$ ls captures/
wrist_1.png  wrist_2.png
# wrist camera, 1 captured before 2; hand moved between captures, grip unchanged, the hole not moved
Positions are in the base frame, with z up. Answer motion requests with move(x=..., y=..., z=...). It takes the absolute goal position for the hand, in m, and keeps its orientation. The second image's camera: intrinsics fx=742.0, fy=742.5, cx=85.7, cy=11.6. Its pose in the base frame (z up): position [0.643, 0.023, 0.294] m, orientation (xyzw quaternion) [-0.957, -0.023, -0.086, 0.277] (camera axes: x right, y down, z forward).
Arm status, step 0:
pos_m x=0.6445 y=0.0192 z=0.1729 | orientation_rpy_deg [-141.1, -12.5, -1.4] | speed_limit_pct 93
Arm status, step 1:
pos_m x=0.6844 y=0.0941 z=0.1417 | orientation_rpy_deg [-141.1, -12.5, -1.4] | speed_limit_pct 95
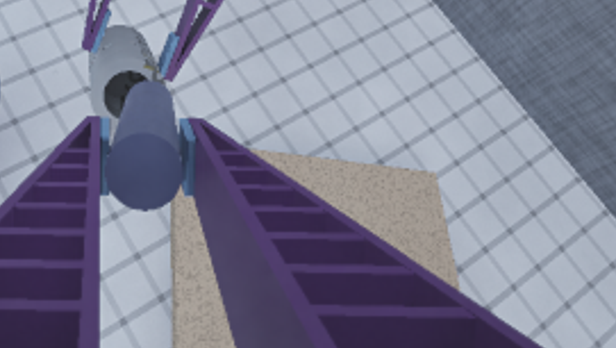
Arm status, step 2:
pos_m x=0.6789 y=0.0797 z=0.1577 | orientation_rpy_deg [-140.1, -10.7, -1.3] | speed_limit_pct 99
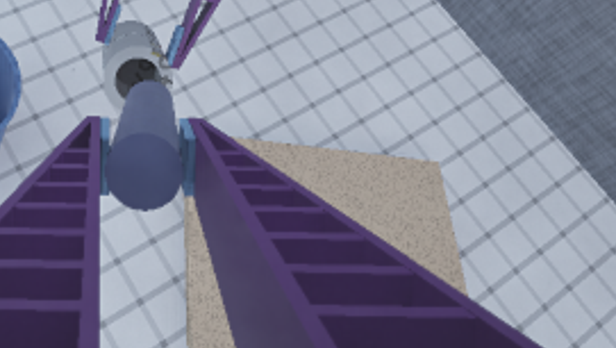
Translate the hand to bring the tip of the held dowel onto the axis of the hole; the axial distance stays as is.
move(x=0.6768, y=0.0808, z=0.1582)
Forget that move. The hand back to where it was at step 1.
move(x=0.6844, y=0.0941, z=0.1417)
